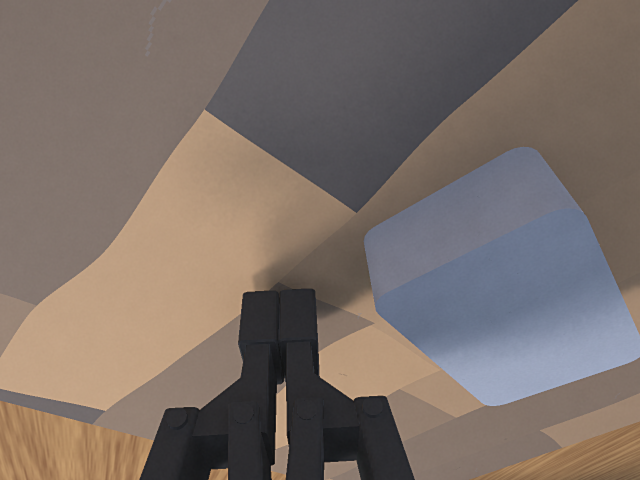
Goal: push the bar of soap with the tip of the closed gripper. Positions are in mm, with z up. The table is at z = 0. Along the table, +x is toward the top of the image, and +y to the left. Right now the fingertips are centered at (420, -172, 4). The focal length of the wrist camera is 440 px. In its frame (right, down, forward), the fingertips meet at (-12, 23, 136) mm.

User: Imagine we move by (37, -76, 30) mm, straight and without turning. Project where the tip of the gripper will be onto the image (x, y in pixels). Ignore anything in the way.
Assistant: (633, 306)

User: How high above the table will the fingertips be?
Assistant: 34 mm

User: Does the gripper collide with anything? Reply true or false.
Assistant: true
